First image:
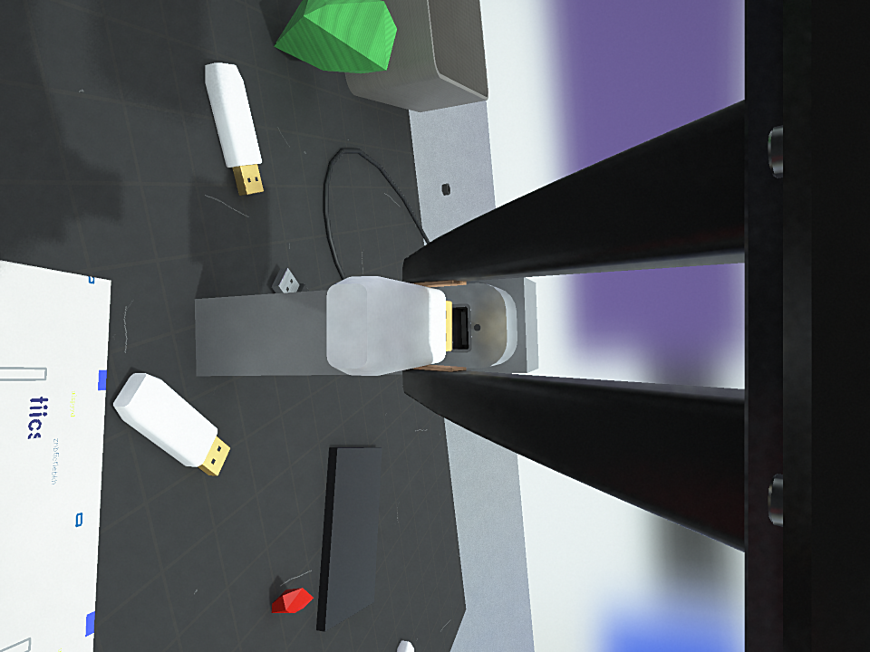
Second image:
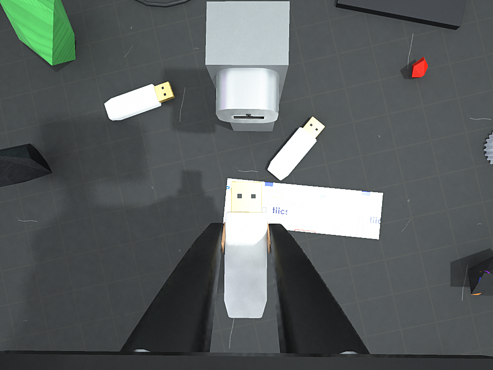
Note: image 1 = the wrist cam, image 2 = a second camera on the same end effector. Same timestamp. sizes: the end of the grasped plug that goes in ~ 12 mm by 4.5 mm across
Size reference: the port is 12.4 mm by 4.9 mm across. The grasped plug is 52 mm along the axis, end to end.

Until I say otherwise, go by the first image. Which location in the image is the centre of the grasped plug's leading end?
(442, 325)

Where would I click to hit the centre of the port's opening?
(460, 328)

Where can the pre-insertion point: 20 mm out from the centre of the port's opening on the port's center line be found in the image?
(437, 327)

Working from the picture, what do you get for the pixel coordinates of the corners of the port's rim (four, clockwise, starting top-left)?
(451, 307), (467, 306), (468, 349), (452, 349)

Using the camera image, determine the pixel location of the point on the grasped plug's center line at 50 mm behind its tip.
(351, 325)

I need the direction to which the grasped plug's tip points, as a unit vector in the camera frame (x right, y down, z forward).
[0.30, 0.00, 0.95]

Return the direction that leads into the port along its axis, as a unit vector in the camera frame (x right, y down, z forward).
[0.34, 0.01, 0.94]

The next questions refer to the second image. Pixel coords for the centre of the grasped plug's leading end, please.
(246, 181)

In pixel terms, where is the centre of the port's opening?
(248, 117)

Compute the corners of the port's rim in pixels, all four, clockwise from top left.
(233, 115), (264, 116), (263, 119), (234, 118)

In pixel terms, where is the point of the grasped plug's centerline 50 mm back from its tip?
(245, 310)

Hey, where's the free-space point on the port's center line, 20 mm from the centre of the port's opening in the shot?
(247, 166)

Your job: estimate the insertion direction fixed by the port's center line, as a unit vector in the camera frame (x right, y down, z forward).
[0.02, -1.00, 0.01]

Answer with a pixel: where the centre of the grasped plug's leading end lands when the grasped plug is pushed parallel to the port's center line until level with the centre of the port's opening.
(247, 115)

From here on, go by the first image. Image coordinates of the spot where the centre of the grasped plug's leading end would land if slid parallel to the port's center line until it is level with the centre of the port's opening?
(472, 326)

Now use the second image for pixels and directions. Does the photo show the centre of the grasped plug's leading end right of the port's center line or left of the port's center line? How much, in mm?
Left, 0.4 mm

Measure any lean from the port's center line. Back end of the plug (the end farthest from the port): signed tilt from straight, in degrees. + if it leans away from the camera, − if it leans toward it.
-2°

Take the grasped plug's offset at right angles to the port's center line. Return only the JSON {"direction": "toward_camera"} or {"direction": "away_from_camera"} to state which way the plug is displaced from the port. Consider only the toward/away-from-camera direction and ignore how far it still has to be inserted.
{"direction": "toward_camera"}

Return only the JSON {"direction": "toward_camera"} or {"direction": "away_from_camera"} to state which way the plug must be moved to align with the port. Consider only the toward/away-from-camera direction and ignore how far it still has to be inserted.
{"direction": "away_from_camera"}
